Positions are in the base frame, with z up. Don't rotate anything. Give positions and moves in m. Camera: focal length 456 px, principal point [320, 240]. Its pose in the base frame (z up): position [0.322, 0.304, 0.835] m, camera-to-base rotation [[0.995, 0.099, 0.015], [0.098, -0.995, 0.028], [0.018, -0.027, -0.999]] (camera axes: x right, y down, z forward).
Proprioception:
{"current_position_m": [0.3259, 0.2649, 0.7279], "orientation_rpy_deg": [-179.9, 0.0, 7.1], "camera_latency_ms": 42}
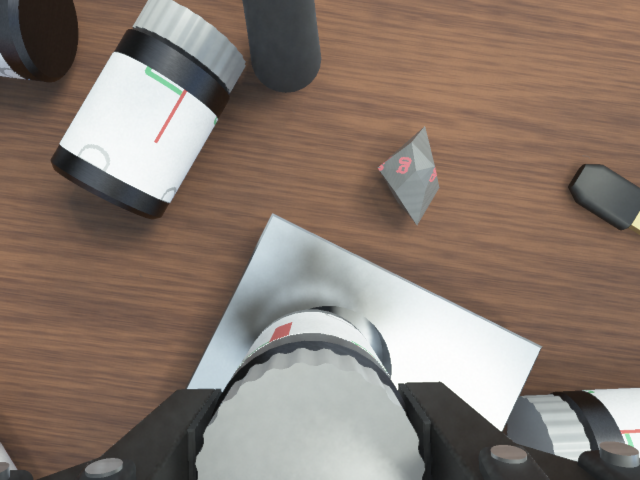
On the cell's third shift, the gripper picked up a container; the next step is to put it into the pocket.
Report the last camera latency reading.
42 ms
